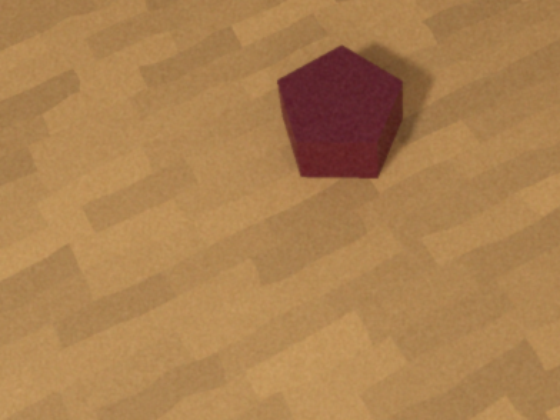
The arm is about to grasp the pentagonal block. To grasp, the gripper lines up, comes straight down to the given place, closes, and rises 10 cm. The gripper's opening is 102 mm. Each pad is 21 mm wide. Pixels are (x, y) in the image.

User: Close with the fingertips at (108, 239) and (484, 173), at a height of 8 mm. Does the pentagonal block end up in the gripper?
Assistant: No
